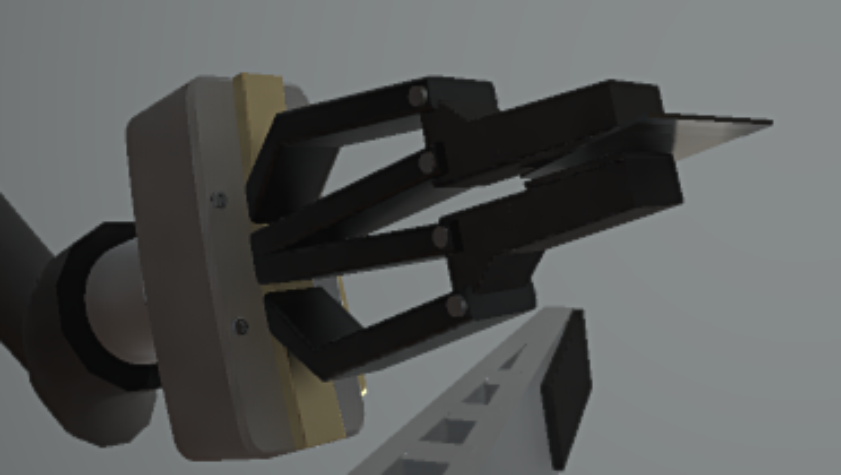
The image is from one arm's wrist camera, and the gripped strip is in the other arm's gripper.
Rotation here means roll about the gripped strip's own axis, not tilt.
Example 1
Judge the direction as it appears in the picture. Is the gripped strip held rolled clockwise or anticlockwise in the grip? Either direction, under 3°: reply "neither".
Clockwise
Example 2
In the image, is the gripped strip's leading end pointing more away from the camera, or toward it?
Toward
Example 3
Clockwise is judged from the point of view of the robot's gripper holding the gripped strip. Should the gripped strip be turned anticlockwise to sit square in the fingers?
No
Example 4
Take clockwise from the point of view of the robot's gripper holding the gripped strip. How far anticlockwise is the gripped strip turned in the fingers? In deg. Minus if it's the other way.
+8
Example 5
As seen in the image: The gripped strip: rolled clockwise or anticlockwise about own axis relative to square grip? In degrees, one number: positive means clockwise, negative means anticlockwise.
+8
